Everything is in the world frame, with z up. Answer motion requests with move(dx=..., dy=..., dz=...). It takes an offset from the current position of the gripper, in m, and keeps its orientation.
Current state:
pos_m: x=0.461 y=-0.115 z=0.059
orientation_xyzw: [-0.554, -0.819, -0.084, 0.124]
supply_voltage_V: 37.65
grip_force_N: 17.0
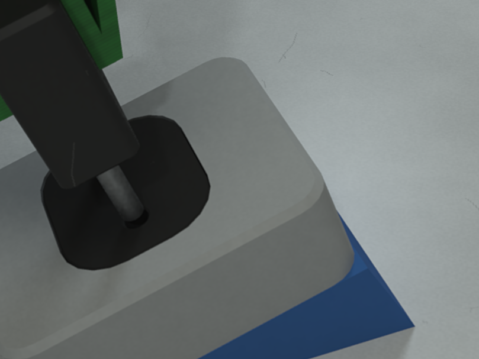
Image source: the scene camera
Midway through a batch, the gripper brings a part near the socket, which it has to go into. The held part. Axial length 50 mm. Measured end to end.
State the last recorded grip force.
17.0 N
